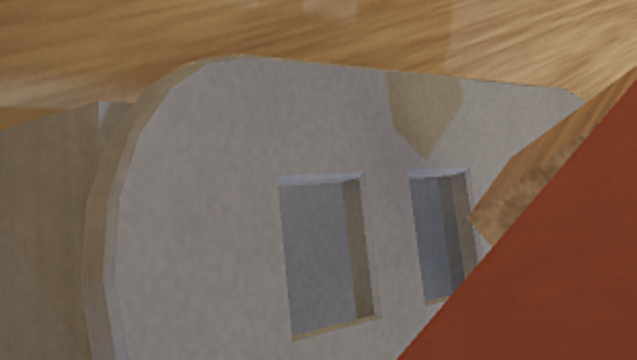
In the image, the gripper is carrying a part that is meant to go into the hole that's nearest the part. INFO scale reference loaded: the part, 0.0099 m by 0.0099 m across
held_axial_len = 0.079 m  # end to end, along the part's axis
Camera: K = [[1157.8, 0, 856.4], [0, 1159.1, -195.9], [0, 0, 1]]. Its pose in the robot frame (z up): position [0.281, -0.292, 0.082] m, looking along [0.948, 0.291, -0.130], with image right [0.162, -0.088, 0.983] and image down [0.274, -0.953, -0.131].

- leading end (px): (524, 228)
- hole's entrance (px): (449, 231)
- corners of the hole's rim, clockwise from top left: (410, 173), (468, 170), (485, 286), (426, 301)
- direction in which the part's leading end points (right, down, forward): [-0.78, 0.59, 0.19]
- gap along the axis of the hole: 7.9 mm
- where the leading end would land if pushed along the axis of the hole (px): (442, 251)

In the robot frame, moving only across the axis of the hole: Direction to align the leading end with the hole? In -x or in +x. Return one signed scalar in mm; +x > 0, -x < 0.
1.7

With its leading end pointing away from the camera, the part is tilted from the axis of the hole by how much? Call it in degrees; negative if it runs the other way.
12.0

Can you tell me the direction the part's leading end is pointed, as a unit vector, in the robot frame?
[0.21, -0.44, -0.87]

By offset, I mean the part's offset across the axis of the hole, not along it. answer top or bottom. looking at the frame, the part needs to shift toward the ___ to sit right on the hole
top

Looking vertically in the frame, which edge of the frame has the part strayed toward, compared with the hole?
The bottom edge

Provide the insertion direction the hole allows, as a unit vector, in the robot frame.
[0.00, -0.17, -0.99]

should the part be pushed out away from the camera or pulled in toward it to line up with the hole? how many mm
pushed out away from the camera, 1.8 mm

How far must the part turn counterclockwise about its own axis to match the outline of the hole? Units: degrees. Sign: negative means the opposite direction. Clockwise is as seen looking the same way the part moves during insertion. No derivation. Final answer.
-27.8

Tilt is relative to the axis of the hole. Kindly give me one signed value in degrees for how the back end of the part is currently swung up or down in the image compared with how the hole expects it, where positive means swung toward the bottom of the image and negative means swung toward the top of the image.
-17.3°

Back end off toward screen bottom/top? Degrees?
Toward screen top, 17.3°
